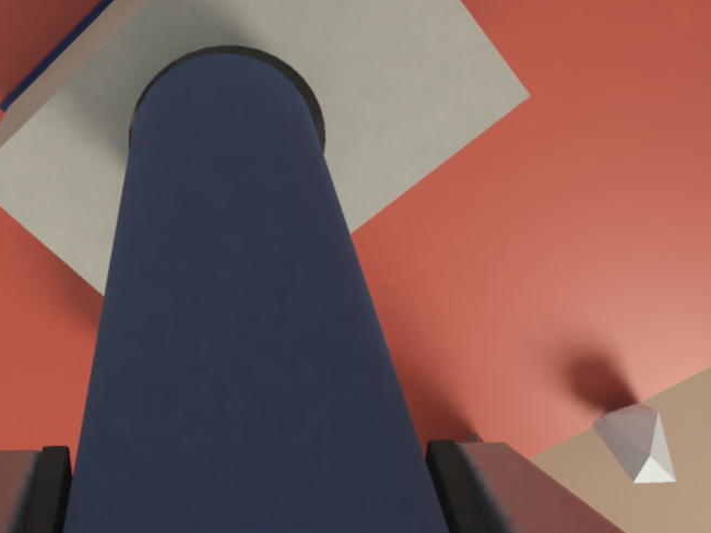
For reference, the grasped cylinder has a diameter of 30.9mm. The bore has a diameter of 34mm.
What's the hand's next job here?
It's lined up and straight, so push it straight in.
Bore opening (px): (227, 144)
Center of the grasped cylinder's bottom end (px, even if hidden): (222, 140)
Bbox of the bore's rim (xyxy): [129, 45, 325, 232]
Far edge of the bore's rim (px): (234, 232)
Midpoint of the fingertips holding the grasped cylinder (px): (247, 476)
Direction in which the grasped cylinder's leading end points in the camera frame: [-0.01, -0.53, 0.85]
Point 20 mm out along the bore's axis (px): (231, 192)
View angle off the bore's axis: 21.2 degrees
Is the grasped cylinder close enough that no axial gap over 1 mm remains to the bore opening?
Yes
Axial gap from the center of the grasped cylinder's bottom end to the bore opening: 0.2 mm
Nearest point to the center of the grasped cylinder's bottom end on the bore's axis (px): (227, 145)
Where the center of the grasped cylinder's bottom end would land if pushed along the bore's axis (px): (222, 140)
